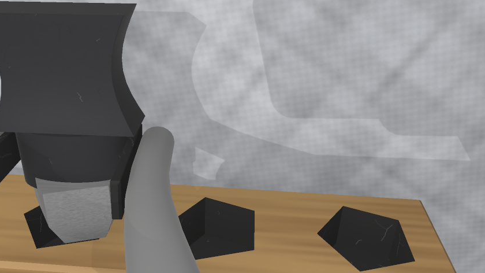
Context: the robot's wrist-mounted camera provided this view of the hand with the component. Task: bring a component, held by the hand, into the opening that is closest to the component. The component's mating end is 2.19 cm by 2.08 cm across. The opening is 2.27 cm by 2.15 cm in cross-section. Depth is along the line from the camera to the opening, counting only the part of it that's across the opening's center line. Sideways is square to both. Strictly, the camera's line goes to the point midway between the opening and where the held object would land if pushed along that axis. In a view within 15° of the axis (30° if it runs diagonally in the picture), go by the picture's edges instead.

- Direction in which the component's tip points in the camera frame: [0.00, 0.90, 0.43]
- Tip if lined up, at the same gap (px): [69, 215]
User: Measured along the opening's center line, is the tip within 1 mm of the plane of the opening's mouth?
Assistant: Yes
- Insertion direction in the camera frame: [-0.02, 0.88, 0.47]
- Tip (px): [86, 223]
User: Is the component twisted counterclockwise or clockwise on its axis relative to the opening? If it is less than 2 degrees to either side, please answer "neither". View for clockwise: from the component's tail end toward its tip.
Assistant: neither
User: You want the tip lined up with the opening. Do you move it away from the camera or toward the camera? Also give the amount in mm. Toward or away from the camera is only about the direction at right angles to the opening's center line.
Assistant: 4 mm away
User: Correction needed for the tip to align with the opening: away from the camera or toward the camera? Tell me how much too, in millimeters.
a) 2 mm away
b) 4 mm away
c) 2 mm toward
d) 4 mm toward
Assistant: b
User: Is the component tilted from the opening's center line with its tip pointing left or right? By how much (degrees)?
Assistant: 0 degrees
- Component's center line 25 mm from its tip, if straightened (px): [73, 135]
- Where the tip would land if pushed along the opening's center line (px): [86, 224]
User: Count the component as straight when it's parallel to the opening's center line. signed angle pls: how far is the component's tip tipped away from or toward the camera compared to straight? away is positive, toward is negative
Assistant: -3°
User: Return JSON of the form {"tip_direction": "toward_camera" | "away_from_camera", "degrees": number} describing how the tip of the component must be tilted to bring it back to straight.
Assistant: {"tip_direction": "away_from_camera", "degrees": 3}
